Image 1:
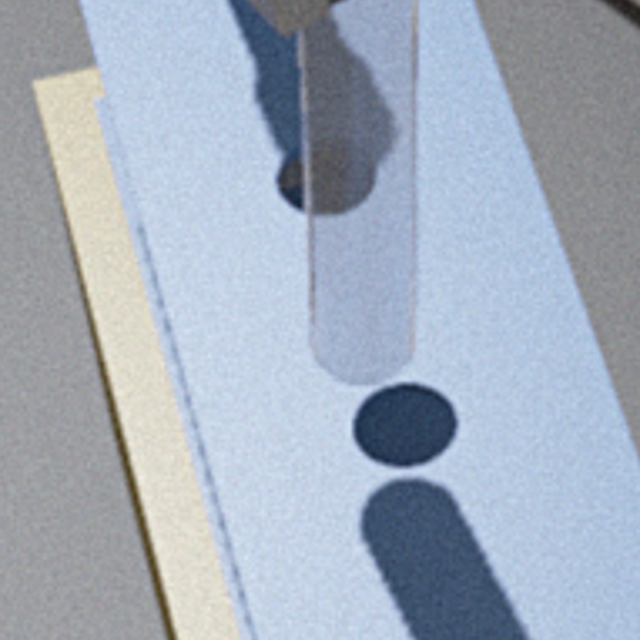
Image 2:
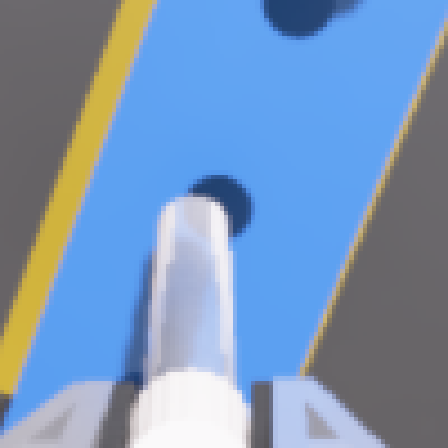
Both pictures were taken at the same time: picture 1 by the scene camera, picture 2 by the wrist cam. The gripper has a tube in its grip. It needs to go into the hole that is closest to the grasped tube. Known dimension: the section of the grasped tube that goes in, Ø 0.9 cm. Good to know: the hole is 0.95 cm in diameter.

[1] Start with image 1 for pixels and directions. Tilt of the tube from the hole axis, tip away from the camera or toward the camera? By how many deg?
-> Away, 2°
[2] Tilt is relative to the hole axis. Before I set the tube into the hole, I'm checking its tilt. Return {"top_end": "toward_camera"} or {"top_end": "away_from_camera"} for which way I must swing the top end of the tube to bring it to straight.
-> {"top_end": "away_from_camera"}
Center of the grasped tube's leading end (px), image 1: x=363, y=347
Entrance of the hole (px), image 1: x=405, y=425
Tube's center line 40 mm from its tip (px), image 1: x=359, y=54
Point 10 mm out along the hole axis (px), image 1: x=397, y=359
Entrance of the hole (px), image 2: x=217, y=208
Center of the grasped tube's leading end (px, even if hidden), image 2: x=192, y=227
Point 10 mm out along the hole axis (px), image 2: x=215, y=226
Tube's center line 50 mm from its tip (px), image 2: x=190, y=377
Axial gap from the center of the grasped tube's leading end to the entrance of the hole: 14 mm
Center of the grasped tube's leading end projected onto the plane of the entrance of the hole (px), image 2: x=196, y=204
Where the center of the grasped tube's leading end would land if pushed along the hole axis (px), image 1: x=374, y=436
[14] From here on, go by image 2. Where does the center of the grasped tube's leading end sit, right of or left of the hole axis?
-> Left
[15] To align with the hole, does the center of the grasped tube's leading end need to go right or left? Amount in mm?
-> Right, 3 mm
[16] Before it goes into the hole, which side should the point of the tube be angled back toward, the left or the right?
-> It should be angled back toward the right.
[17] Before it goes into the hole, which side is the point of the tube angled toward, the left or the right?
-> It's angled toward the left.
